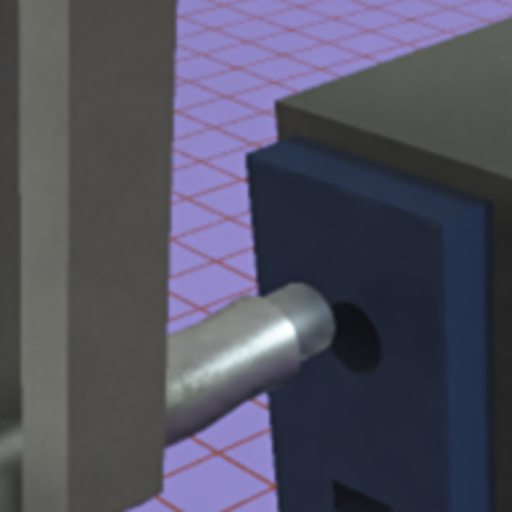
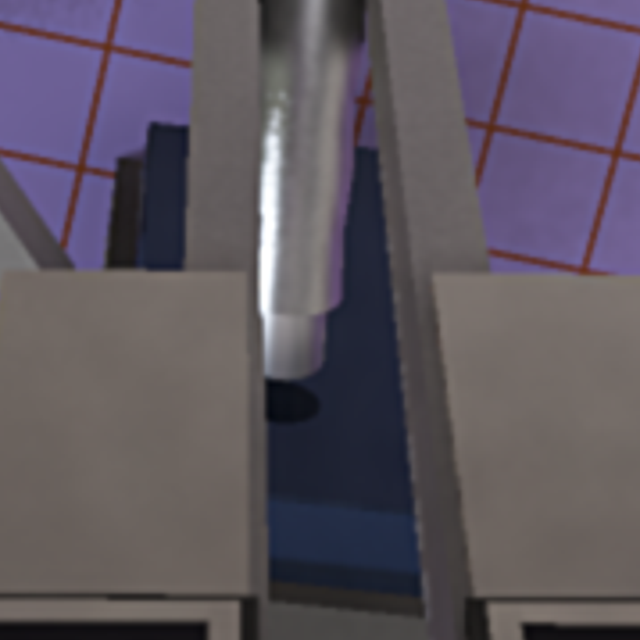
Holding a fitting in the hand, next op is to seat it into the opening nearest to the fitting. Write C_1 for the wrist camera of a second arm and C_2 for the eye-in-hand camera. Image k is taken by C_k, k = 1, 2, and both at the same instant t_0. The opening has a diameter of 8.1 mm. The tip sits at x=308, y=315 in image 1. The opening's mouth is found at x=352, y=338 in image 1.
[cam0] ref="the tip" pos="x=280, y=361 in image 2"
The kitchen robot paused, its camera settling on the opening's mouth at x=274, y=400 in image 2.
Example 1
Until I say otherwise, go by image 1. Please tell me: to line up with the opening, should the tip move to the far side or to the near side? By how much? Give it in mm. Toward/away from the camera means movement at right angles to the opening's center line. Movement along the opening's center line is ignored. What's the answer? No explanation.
Far side, 3.5 mm
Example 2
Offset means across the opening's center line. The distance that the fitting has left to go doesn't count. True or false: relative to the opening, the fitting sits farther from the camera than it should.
False
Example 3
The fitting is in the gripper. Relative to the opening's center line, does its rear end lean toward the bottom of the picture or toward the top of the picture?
Down
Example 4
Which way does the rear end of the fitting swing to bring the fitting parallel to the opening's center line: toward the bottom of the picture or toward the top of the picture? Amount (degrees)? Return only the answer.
Up, 2°
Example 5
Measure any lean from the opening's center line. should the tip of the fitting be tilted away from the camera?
no
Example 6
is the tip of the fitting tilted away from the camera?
yes
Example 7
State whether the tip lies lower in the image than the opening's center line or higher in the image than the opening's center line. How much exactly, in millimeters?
Higher, 3.9 mm
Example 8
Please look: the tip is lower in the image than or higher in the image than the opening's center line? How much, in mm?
Higher, 3.9 mm
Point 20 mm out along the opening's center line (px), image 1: x=204, y=412
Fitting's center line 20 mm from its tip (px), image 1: x=158, y=396
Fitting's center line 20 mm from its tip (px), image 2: x=299, y=139
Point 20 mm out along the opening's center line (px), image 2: x=306, y=188
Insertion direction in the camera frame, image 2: [-0.14, 0.97, 0.22]
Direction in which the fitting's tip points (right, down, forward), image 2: [-0.07, 0.97, 0.22]
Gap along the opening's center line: 6.3 mm
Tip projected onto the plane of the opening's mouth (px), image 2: x=270, y=428
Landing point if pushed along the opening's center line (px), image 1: x=353, y=294
